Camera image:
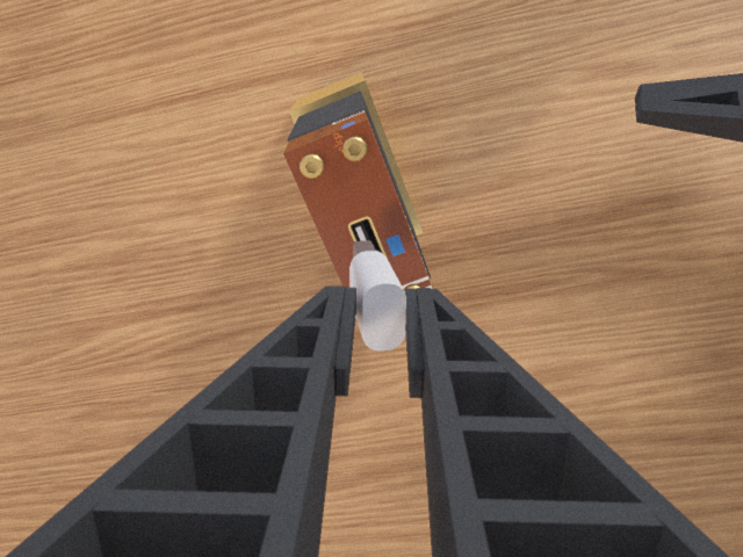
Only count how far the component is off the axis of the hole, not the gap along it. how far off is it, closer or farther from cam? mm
farther, 1 mm
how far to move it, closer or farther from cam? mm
closer, 1 mm
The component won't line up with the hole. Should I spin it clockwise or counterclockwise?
Spin it 22.1° counterclockwise.
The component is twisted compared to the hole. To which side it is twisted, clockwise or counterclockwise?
Clockwise
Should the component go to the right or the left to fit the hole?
It should go to the right.
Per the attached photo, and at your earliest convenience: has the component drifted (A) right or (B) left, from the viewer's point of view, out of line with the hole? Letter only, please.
B
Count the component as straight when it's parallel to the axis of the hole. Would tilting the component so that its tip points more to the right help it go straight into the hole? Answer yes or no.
yes
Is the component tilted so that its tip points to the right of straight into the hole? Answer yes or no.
no
